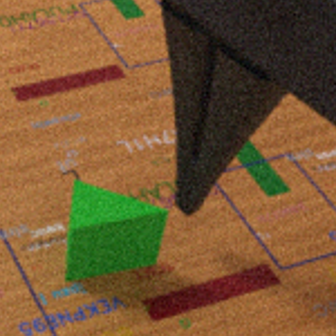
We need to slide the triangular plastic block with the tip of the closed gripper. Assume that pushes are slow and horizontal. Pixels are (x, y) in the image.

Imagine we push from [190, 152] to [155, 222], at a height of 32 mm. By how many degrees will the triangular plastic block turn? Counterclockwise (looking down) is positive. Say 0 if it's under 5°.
-20
